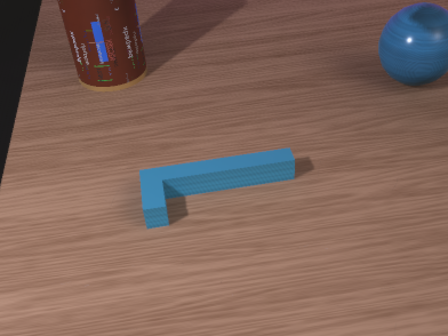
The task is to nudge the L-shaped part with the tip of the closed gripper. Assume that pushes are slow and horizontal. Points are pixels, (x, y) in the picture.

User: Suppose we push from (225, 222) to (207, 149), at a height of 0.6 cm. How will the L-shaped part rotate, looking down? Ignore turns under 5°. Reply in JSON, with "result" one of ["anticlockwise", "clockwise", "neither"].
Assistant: {"result": "anticlockwise"}
